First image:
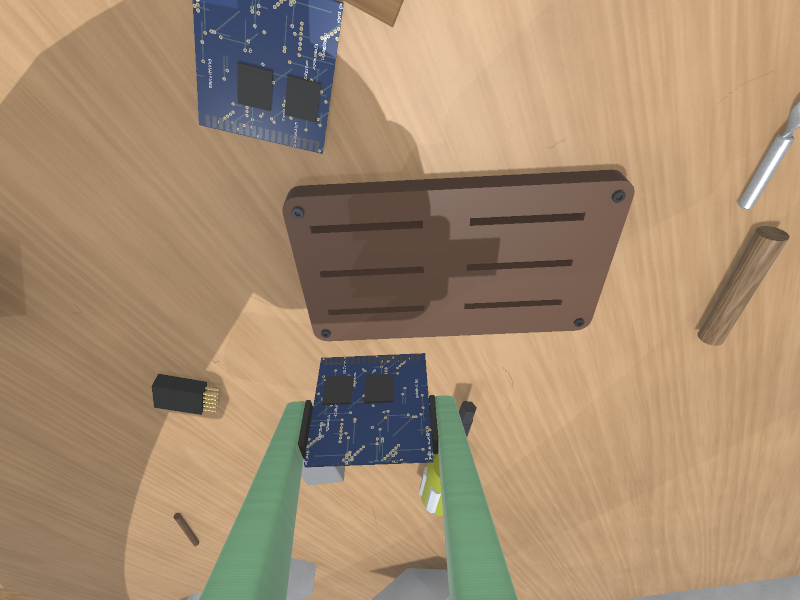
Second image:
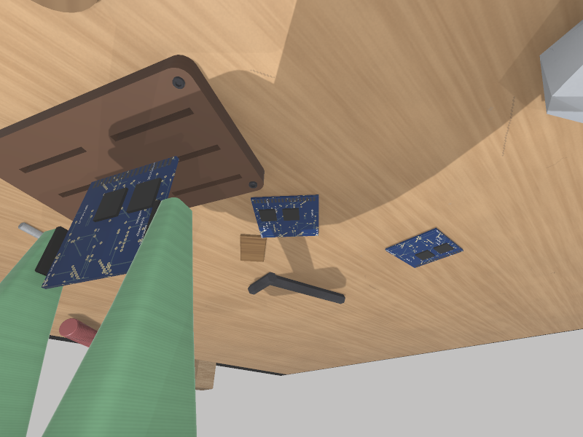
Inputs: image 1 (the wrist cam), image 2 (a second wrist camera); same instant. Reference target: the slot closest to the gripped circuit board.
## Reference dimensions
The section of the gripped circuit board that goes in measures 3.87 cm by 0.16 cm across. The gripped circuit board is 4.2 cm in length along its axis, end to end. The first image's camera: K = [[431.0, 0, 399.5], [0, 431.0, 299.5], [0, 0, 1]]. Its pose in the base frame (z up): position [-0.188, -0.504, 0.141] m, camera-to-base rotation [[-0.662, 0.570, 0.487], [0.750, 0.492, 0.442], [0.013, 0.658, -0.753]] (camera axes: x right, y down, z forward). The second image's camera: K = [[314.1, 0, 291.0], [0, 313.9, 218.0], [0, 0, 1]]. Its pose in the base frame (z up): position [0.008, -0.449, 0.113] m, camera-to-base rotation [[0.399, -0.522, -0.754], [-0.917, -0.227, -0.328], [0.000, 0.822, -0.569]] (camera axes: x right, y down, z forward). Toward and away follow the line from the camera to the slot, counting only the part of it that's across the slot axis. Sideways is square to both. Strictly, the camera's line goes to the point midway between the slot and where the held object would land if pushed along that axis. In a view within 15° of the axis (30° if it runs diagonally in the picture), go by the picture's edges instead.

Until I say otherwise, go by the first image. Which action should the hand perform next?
It's lined up and straight, so push it straight in.
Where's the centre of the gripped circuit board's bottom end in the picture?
[373, 356]
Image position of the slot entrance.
[376, 310]
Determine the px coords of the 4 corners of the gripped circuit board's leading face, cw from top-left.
[321, 357], [424, 352], [425, 355], [322, 360]
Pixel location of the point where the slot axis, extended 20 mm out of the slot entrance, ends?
[374, 345]
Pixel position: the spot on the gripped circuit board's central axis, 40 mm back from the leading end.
[369, 456]
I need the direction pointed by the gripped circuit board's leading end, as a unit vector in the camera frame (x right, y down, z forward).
[-0.02, -0.66, 0.75]
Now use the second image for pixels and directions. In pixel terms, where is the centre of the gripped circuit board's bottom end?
[133, 170]
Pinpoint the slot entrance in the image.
[150, 125]
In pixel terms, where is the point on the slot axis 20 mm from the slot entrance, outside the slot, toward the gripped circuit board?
[136, 160]
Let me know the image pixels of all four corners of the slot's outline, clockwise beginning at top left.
[109, 136], [189, 107], [194, 113], [115, 141]
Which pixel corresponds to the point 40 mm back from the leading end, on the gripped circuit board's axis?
[93, 271]
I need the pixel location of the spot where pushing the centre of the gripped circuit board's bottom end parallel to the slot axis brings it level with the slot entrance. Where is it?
[151, 125]
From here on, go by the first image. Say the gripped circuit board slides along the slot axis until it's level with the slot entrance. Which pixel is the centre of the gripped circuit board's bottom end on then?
[375, 310]
